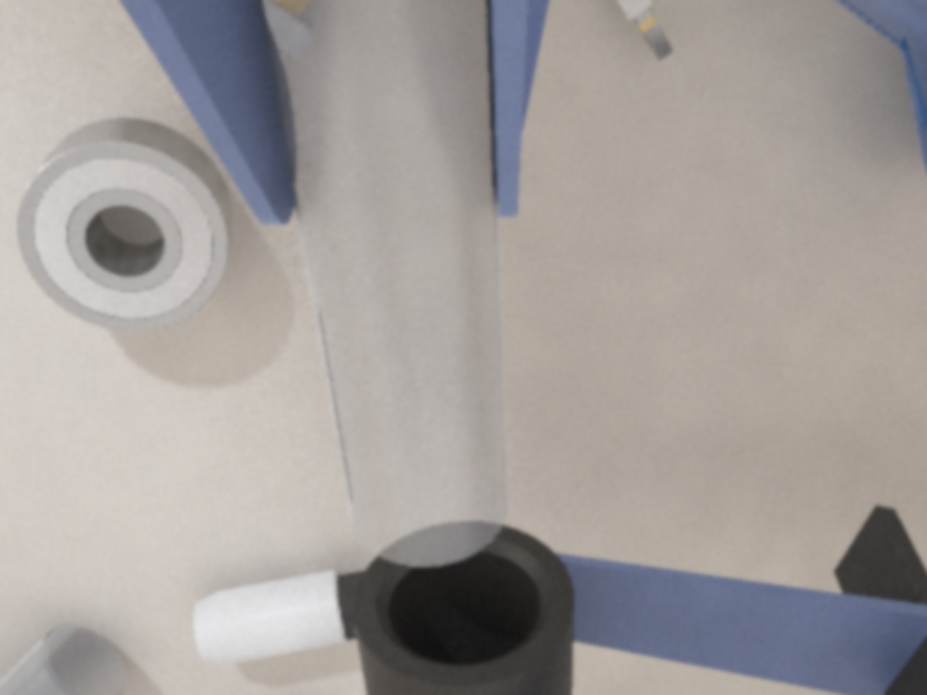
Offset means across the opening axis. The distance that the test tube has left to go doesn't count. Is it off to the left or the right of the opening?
left
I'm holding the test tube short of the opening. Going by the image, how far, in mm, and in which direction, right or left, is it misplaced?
4.6 mm, left
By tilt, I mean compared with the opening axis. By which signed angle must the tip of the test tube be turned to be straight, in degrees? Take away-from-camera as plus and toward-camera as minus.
-4°
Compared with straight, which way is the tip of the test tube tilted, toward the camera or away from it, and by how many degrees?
Away from the camera, 4°
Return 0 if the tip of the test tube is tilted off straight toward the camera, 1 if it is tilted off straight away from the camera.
1
